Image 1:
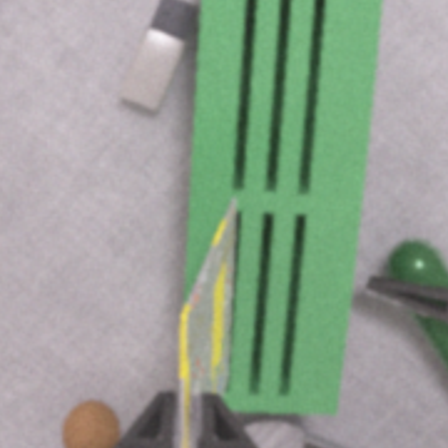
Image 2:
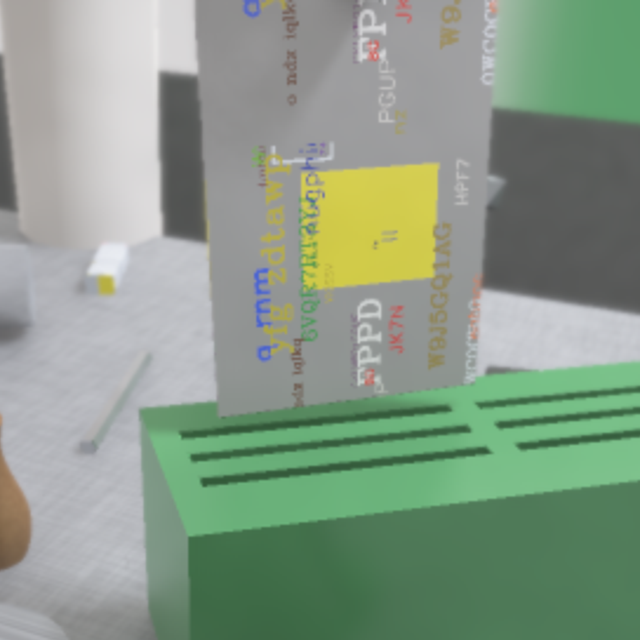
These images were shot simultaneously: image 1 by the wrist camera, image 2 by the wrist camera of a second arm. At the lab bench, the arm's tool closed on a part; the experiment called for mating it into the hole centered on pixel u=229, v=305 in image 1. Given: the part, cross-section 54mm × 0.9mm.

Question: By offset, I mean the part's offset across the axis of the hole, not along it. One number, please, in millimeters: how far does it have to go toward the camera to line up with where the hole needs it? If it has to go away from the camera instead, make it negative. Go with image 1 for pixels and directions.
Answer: -6.1 mm

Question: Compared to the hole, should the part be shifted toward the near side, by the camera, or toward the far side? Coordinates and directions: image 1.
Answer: Toward the far side, 6.1 mm.

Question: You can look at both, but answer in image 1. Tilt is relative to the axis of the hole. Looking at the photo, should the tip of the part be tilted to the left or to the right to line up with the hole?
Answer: To the left.

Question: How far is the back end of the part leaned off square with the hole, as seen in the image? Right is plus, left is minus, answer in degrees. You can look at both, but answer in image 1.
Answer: -8°

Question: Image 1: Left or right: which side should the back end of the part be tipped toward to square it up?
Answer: Right
